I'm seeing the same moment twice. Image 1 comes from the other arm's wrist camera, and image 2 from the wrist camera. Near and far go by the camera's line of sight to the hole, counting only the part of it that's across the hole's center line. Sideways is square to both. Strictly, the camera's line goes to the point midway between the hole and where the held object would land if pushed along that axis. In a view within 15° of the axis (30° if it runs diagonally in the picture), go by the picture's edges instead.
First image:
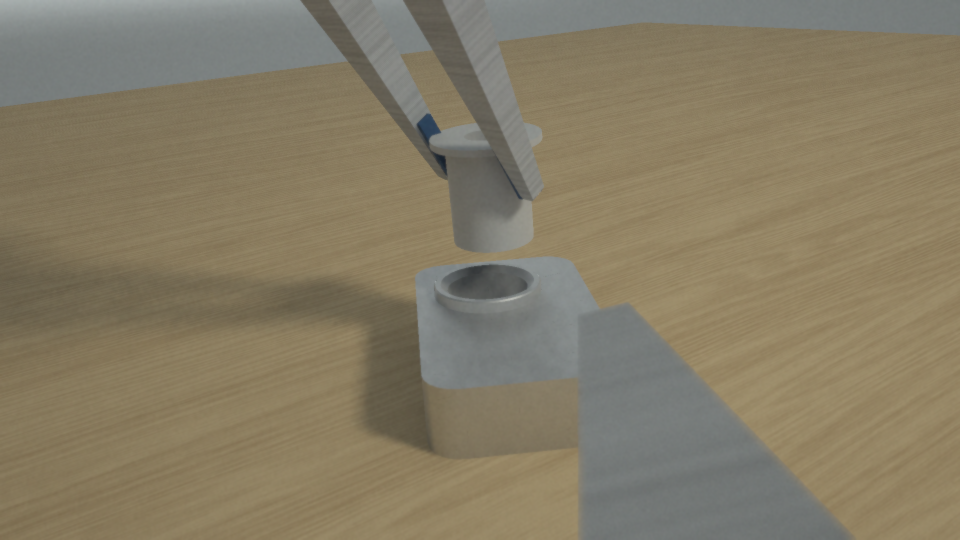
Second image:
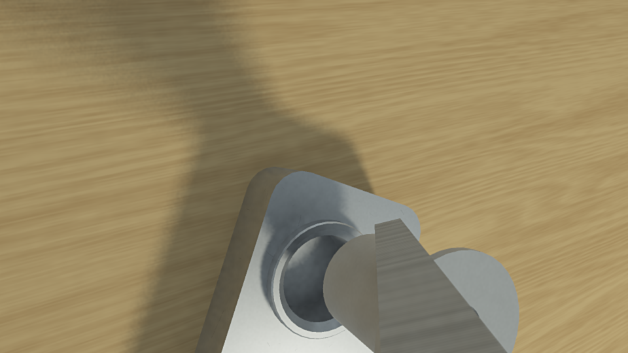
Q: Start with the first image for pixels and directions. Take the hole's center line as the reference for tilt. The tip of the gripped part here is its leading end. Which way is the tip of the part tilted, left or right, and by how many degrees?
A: Right, 2 degrees
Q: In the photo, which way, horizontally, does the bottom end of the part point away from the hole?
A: Right
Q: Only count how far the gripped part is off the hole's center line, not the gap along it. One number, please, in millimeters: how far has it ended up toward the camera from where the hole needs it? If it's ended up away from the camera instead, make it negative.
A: -4.5 mm
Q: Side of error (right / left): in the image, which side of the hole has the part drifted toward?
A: Right
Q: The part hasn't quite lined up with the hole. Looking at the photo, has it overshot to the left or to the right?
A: It has overshot to the right.
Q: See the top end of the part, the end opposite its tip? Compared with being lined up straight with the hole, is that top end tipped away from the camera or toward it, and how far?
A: Toward the camera, 2 degrees.
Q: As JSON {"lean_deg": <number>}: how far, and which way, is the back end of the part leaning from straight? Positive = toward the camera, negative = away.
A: {"lean_deg": 2}
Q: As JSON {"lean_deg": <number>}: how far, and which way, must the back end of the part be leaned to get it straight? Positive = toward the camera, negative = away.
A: {"lean_deg": -2}
